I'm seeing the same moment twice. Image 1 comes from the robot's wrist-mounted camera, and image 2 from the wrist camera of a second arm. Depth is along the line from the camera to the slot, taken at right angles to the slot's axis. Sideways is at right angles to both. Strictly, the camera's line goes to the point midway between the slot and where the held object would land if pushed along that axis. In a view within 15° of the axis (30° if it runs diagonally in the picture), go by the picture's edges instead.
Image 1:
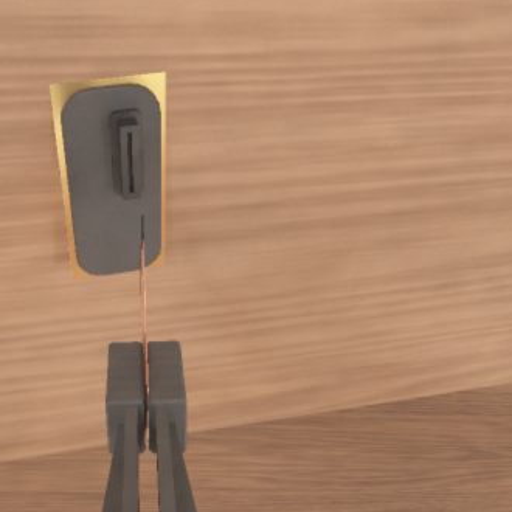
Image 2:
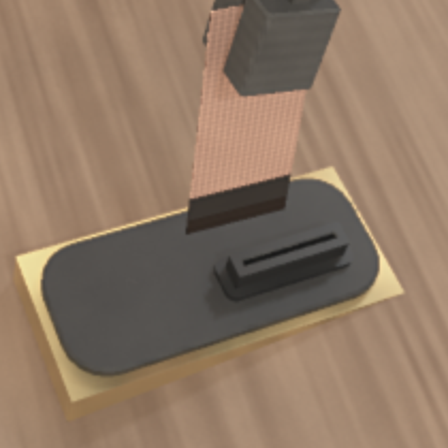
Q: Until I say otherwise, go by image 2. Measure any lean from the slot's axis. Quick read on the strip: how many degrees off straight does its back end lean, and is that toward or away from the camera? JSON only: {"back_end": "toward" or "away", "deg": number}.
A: {"back_end": "away", "deg": 7}
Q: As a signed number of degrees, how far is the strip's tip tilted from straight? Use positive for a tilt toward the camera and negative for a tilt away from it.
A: +7°
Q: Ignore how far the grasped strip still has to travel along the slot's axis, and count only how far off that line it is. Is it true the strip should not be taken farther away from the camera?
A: No
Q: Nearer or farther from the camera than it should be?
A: nearer
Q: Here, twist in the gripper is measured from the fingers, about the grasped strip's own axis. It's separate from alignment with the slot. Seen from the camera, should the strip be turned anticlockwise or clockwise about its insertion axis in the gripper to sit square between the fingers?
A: Anticlockwise
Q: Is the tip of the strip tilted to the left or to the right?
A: The tip is tilted to the right.
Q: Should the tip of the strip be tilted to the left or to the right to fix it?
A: The tip should be tilted to the left.
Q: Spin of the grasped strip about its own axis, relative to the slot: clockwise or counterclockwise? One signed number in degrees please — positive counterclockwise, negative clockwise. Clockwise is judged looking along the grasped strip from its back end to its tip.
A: -2
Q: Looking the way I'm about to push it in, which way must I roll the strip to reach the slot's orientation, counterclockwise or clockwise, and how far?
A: Counterclockwise, 2°.
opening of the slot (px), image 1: (130, 164)
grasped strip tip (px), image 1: (141, 243)
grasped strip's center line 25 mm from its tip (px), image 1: (143, 310)
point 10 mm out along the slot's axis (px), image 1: (137, 183)
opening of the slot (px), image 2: (290, 248)
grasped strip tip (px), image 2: (235, 221)
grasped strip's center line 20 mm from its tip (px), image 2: (246, 147)
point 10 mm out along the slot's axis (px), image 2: (301, 222)
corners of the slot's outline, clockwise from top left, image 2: (242, 260), (334, 232), (336, 236), (245, 265)
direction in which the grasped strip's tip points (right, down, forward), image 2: [-0.06, 0.77, 0.63]
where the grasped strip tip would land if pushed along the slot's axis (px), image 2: (219, 266)
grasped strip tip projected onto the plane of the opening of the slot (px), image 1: (130, 207)
